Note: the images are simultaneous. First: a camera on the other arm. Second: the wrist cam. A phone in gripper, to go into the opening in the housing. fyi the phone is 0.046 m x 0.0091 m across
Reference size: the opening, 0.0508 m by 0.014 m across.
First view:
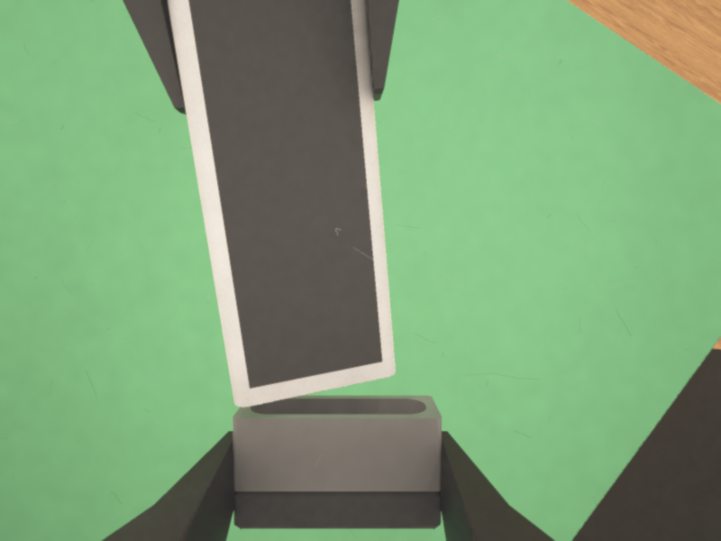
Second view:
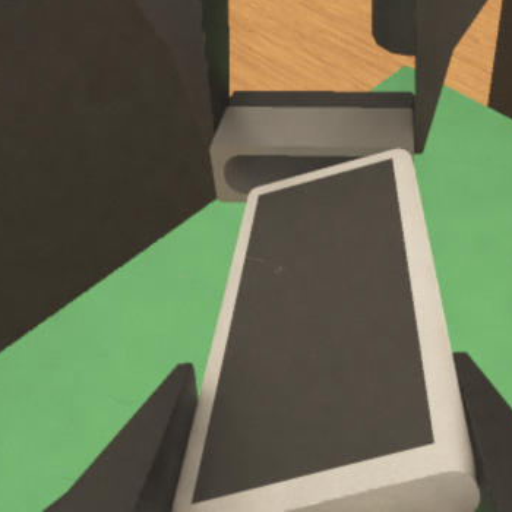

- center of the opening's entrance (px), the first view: [338, 406]
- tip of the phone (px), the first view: [317, 384]
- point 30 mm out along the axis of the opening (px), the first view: [338, 303]
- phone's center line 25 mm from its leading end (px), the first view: [307, 300]
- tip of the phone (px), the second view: [330, 182]
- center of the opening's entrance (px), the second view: [312, 175]
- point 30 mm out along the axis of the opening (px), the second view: [298, 250]
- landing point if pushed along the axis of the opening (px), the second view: [333, 166]
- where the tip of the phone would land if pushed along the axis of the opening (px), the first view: [317, 409]
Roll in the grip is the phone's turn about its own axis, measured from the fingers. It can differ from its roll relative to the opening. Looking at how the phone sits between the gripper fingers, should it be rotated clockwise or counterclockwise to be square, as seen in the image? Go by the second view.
Clockwise
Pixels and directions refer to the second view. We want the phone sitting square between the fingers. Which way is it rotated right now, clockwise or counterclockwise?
Right now it's rotated counterclockwise, by 15°.
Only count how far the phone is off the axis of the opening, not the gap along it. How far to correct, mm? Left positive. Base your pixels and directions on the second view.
5.1 mm
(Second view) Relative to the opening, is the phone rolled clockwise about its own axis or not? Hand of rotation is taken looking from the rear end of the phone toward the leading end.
no
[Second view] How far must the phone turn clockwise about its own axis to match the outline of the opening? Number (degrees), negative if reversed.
15
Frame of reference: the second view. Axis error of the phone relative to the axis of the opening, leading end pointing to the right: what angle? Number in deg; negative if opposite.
-3
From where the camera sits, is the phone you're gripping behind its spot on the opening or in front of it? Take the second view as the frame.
In front
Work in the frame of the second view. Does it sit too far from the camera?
No.
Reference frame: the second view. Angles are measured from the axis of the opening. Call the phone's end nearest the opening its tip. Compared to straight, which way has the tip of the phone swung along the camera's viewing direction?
Away from the camera
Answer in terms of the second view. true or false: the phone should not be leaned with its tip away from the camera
true
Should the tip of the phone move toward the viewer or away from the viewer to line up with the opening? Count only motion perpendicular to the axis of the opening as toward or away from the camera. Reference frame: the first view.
away
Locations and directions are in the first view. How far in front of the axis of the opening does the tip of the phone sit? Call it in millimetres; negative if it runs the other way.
2.9
